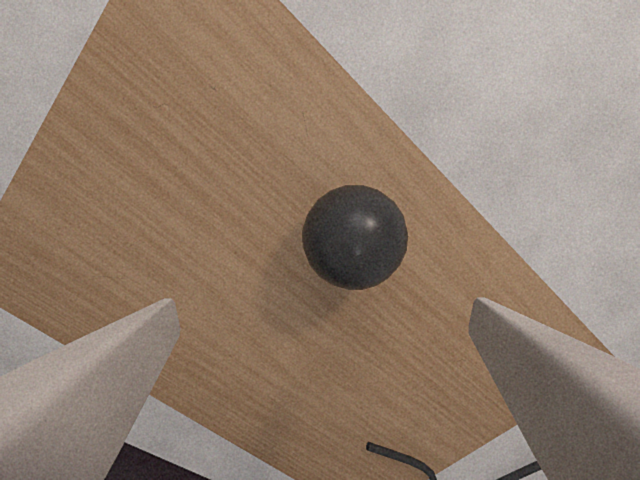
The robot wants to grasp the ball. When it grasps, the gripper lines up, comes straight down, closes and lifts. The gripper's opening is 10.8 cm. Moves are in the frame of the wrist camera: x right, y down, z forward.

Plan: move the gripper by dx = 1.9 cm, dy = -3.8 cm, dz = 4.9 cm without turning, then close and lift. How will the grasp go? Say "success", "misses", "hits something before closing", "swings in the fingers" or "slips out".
success
